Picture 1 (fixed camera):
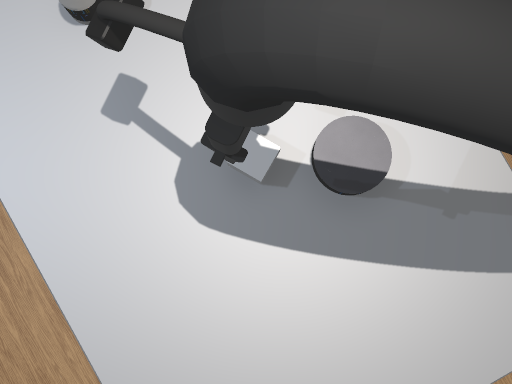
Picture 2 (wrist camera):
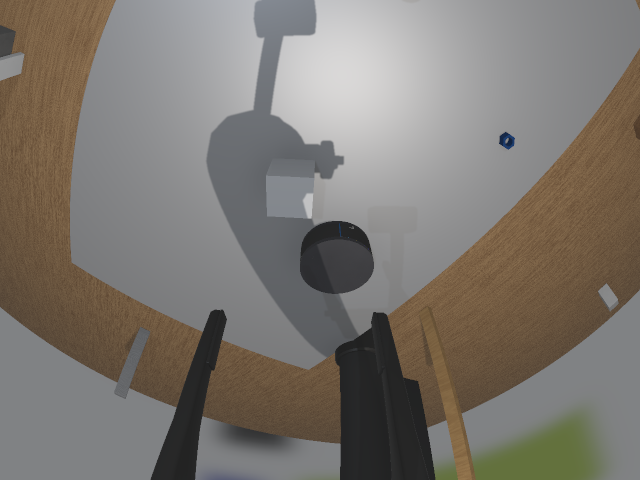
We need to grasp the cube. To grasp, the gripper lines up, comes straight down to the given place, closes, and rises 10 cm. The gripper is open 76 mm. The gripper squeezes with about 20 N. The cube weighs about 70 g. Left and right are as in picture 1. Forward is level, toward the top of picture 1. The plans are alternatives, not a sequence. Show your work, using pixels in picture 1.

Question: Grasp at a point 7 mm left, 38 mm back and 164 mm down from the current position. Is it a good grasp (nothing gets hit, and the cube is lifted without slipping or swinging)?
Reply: Open fingertips: [231, 205] and [261, 144]
Their height above the table: 17 mm
Way in: a finger hits the cube at [258, 138].
Answer: No

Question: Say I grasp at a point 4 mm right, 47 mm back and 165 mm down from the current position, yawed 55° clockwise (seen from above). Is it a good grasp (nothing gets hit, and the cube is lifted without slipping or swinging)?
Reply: Open fingertips: [222, 188] and [290, 178]
Their height above the table: 16 mm
Way in: clear.
The fingers overlap it by 27 mm from their tips.
They meet a corner or a slope.
That's too steep for friction to hold.
Answer: No

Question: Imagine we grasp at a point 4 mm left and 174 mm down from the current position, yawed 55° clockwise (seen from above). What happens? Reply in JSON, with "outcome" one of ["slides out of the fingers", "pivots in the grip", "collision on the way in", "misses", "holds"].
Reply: Open fingertips: [215, 146] and [282, 136]
Their height above the table: 6 mm
Way in: clear.
The fingers overlap it by 36 mm from their tips.
They meet a corner or a slope.
That's too steep for friction to hold.
Answer: {"outcome": "slides out of the fingers"}

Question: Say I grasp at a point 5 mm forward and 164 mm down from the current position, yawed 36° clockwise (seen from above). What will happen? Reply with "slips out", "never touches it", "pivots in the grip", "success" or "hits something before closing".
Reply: Open fingertips: [222, 152] and [283, 120]
Their height above the table: 17 mm
Way in: clear.
The fingers overlap it by 26 mm from their tips.
They meet a corner or a slope.
That's too steep for friction to hold.
Answer: slips out

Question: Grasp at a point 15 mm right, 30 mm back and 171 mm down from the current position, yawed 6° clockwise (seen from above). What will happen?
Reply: Open fingertips: [248, 197] and [284, 139]
Their height above the table: 10 mm
Way in: clear.
The fingers overlap it by 33 mm from their tips.
Width at the pads: 42 mm
Once gripped, the pads press on it head-on.
Weight: about 70 g
Center of mass: [253, 156], 20 mm horizontally from the middle of where it's gripped
The pads can hold that.
Answer: It's held firmly, and lifts cleanly.

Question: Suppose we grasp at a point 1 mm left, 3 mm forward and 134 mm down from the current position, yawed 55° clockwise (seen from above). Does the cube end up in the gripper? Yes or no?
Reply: Open fingertips: [216, 139] and [286, 129]
Their height above the table: 47 mm
Way in: clear.
Between the pads: nothing. They close 4 mm short of it.
Answer: No
